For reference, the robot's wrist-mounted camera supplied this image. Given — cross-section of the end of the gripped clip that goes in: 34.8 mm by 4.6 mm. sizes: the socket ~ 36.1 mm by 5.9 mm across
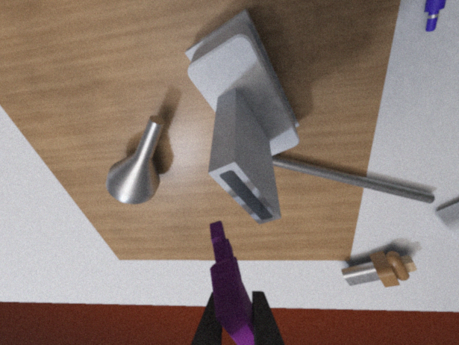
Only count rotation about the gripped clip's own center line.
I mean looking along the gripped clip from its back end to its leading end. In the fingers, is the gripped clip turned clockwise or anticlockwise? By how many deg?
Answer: Anticlockwise, 12°
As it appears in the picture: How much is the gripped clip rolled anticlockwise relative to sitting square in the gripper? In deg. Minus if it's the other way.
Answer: 12
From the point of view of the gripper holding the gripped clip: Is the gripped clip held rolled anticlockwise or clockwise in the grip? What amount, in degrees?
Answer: Anticlockwise, 12°
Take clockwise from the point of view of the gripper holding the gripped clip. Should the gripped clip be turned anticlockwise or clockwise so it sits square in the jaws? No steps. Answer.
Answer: Clockwise
